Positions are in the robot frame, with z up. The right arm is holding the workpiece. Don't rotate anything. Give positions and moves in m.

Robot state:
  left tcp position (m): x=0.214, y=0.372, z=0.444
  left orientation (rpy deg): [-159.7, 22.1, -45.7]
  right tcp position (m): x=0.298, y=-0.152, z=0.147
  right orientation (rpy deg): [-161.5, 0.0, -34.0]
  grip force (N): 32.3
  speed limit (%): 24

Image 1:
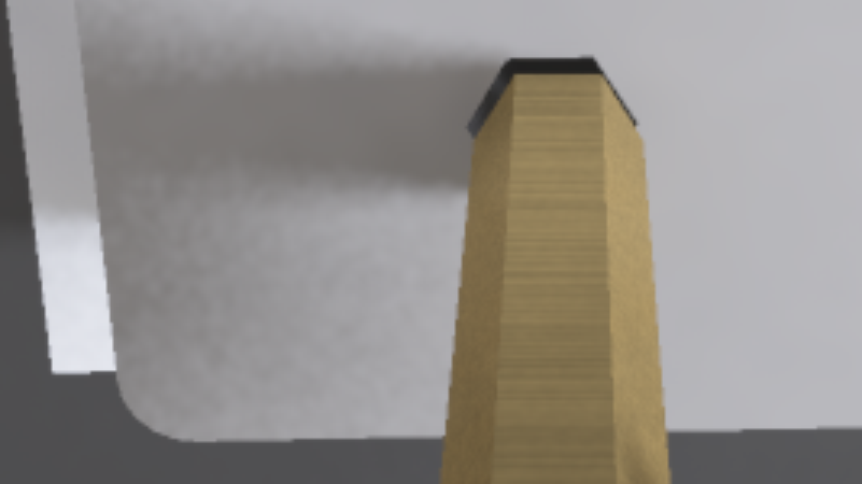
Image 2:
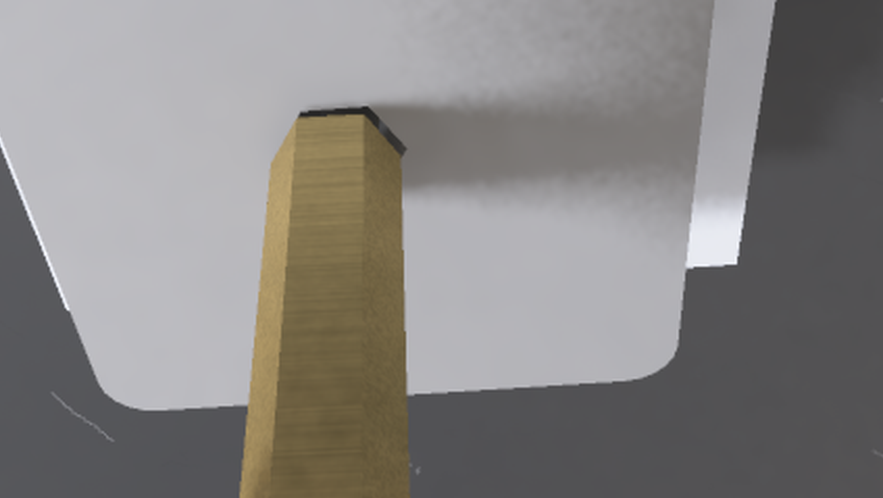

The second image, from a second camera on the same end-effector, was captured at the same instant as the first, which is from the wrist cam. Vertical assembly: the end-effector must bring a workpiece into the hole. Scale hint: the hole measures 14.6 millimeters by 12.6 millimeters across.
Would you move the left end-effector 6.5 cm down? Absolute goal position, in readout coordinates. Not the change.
x=0.214, y=0.372, z=0.379
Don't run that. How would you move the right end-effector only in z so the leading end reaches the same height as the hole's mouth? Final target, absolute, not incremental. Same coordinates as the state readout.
x=0.298, y=-0.152, z=0.146
